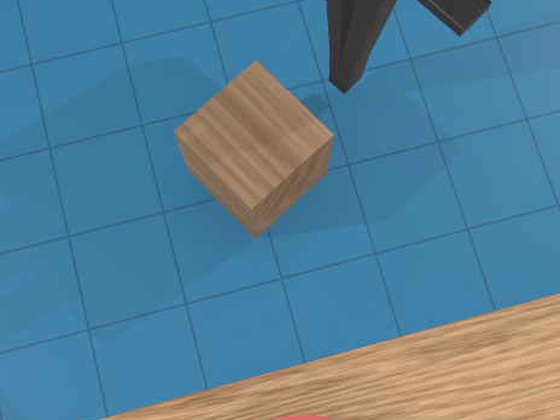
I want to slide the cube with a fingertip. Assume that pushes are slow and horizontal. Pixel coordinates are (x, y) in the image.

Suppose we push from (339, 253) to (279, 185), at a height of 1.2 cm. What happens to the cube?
It slides along with almost no turn.
